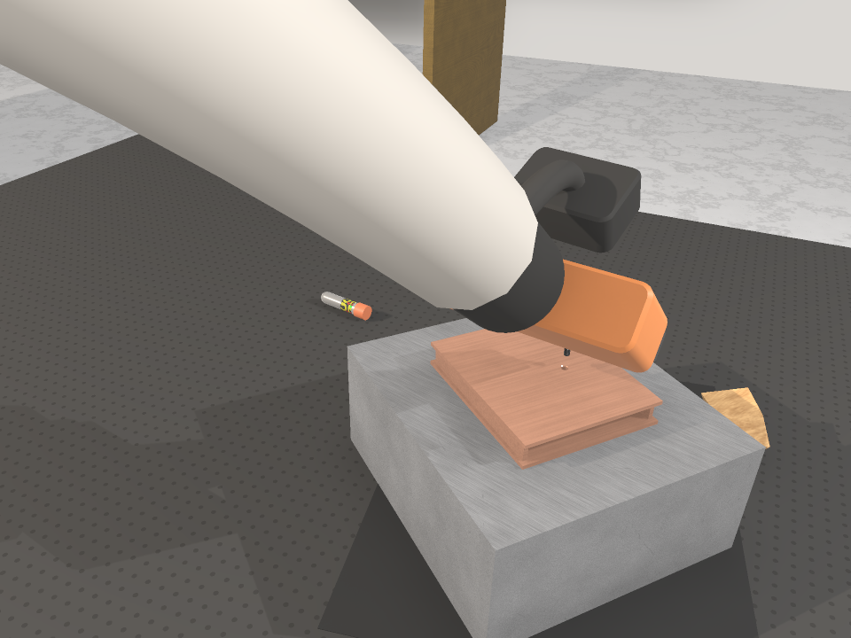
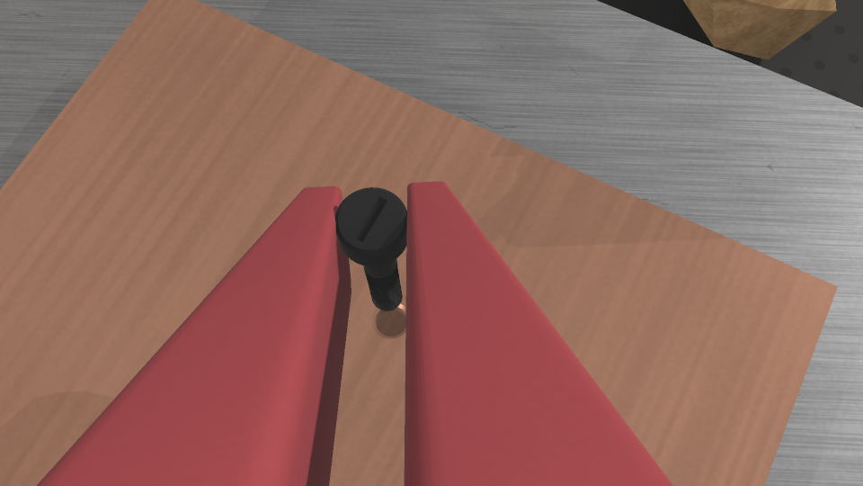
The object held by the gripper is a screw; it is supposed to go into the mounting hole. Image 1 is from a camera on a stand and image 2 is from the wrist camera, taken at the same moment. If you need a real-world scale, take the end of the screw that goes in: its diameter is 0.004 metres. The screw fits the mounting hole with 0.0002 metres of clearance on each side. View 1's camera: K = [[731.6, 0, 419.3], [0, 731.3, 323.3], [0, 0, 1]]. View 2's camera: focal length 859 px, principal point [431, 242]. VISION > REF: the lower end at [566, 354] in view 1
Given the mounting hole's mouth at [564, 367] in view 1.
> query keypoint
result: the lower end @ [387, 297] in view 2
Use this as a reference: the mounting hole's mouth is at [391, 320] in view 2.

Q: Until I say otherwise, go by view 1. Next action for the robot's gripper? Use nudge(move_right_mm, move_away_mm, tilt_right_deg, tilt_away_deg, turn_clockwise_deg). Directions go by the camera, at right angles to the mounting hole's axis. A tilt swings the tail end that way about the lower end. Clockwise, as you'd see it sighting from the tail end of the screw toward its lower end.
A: nudge(-0.1, 0.0, 0, 0, 0)
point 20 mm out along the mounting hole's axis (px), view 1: [568, 341]
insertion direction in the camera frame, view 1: [-0.02, 0.86, 0.52]
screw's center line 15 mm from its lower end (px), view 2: [378, 255]
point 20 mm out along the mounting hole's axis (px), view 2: [380, 270]
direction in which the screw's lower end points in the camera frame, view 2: [0.02, 0.38, 0.93]
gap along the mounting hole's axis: 10 mm
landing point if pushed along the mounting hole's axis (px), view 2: [391, 320]
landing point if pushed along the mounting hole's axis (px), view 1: [564, 367]
